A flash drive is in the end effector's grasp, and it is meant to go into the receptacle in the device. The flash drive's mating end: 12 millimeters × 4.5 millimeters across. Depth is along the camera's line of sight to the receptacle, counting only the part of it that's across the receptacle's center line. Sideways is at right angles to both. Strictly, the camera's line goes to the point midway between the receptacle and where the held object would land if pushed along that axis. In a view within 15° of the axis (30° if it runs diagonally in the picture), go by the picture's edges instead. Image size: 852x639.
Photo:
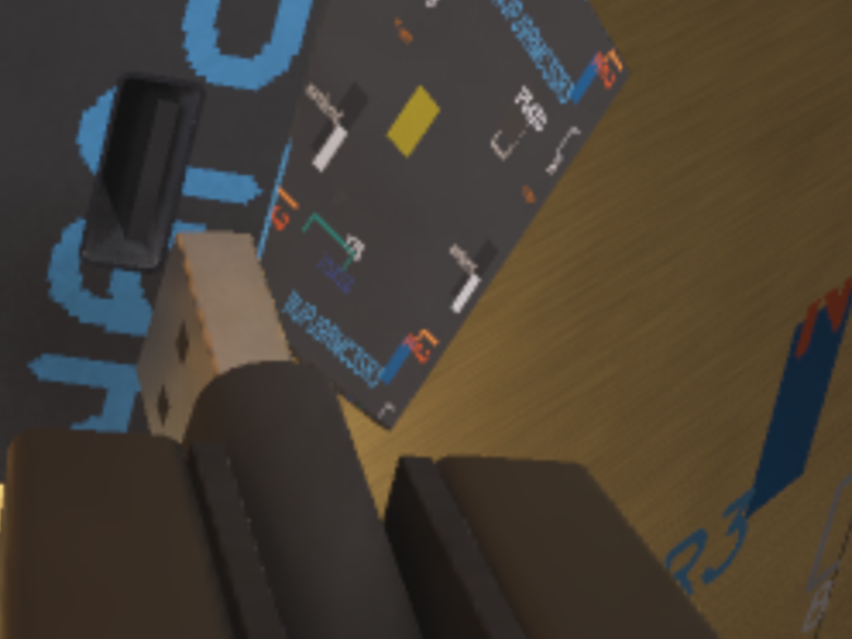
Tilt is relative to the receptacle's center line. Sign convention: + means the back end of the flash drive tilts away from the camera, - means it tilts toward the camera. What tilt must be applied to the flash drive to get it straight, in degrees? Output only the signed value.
-20
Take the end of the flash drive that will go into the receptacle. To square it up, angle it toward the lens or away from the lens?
Away from the lens
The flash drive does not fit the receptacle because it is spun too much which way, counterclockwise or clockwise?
counterclockwise
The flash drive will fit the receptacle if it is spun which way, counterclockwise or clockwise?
clockwise
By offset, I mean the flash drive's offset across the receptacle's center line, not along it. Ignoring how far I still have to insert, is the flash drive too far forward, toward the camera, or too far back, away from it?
It's too far back.
